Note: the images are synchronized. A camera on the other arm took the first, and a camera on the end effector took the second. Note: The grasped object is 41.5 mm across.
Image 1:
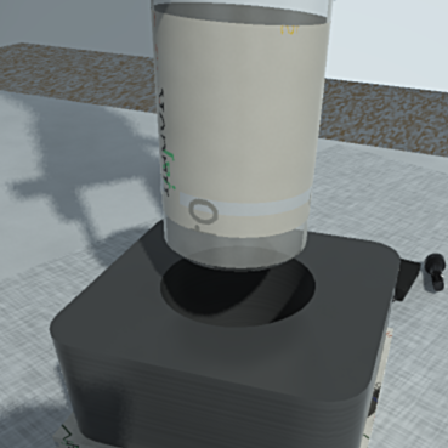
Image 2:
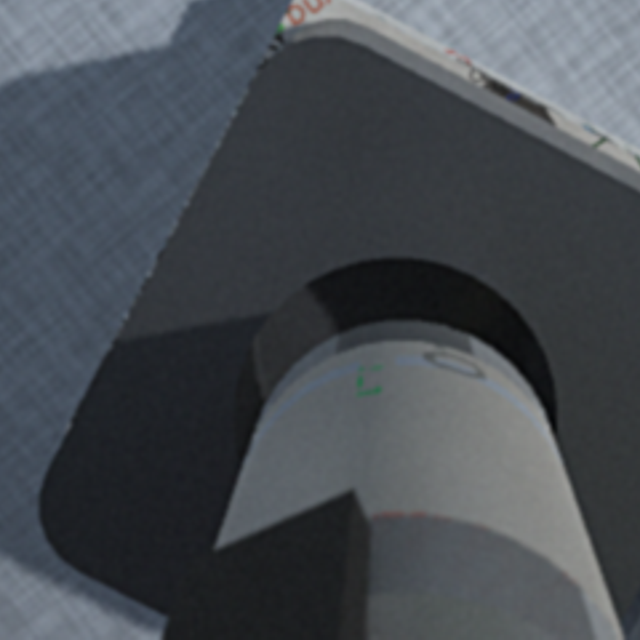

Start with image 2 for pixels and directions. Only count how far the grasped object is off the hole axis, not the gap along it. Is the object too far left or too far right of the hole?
right
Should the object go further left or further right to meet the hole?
left
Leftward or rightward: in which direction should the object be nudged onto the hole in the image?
Leftward
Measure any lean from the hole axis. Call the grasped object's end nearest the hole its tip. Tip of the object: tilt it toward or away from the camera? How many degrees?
Toward, 3°
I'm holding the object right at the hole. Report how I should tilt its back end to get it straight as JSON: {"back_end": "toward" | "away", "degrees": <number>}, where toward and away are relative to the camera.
{"back_end": "away", "degrees": 3}
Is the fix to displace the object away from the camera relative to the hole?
No
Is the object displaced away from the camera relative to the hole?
Yes
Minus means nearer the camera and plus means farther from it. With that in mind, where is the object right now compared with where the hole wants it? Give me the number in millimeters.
+0.6 mm
